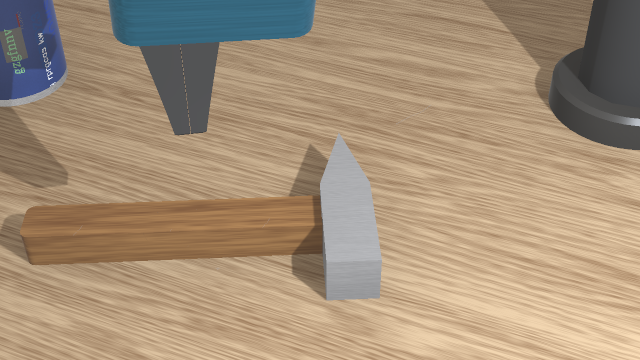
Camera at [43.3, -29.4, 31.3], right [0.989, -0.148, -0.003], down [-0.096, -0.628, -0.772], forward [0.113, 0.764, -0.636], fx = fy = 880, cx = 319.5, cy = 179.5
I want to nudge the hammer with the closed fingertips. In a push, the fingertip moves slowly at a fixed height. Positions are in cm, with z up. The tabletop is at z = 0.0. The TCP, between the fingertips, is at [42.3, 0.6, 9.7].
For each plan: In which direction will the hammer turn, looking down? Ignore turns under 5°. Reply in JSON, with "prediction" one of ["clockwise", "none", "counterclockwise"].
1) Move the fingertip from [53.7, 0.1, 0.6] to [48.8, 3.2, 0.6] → {"prediction": "none"}
